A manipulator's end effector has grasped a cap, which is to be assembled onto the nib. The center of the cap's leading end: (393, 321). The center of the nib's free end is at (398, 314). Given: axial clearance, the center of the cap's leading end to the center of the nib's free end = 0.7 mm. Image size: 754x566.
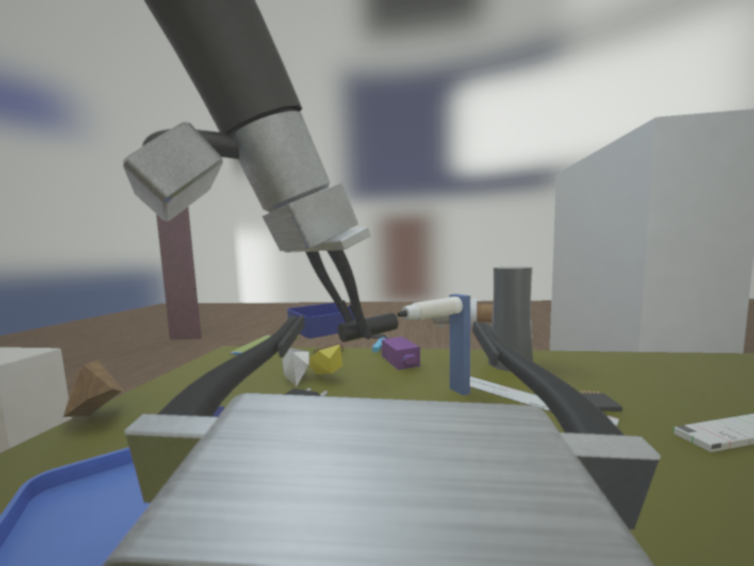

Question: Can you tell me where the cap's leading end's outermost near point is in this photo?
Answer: (398, 320)
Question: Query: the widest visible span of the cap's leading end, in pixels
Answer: 18
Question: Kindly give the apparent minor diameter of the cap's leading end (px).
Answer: 9
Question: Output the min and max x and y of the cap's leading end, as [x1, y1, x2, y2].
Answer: [389, 312, 398, 329]
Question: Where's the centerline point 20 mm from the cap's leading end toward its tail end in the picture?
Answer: (373, 325)
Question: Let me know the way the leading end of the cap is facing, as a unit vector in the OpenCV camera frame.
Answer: [0.86, -0.14, 0.49]
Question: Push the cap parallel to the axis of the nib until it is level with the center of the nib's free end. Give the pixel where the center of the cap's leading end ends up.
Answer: (394, 321)
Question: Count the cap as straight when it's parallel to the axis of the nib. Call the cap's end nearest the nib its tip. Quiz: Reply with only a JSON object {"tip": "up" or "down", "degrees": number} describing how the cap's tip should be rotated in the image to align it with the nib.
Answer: {"tip": "down", "degrees": 2.4}
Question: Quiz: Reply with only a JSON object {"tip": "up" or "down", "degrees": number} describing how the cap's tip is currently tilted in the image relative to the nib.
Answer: {"tip": "up", "degrees": 2.4}
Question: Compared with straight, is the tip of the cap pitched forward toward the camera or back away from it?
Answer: The tip is pitched forward toward the camera.
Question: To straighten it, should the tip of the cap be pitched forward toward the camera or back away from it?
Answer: The tip should be pitched back away from the camera.
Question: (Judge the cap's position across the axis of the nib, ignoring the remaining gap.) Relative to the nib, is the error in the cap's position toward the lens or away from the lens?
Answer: Away from the lens
